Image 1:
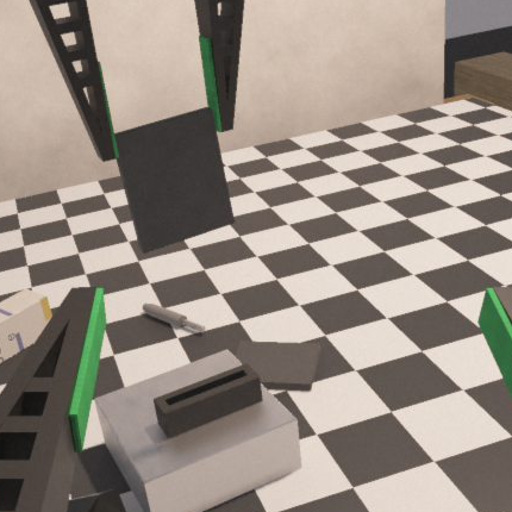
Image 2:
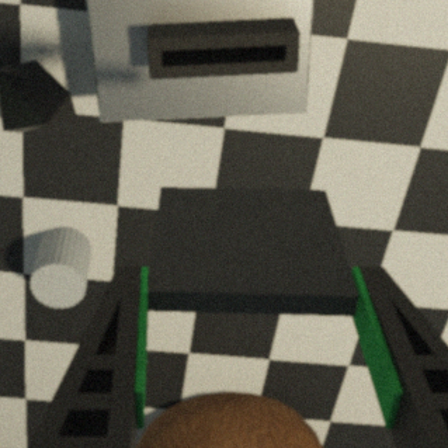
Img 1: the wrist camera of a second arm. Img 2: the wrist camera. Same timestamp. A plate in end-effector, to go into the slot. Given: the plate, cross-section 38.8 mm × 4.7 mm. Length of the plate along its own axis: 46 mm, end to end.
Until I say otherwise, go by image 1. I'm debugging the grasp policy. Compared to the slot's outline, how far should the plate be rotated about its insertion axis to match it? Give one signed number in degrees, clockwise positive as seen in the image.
-3°

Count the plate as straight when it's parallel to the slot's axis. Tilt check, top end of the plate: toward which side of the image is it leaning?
Left

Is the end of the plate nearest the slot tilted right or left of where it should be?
right

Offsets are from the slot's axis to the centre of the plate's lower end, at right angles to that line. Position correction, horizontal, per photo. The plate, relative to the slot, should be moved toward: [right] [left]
Left

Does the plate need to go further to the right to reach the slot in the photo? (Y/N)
N

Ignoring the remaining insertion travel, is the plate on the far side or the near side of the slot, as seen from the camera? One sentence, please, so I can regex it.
It is on the near side.

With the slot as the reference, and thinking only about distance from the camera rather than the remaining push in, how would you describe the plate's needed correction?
Further from the camera

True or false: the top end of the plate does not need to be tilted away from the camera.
True
